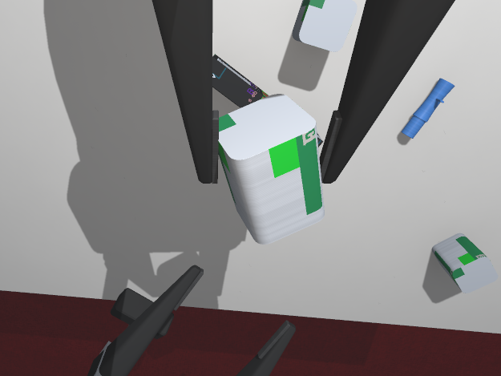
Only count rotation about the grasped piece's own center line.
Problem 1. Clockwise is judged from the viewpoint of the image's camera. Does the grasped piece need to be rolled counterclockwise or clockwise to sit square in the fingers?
Clockwise
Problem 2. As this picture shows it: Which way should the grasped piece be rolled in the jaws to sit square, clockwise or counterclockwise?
Clockwise
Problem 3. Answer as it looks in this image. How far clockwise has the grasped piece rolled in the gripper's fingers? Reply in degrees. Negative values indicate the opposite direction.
-18
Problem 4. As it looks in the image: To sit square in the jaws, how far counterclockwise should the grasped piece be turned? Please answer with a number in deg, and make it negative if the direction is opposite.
-18
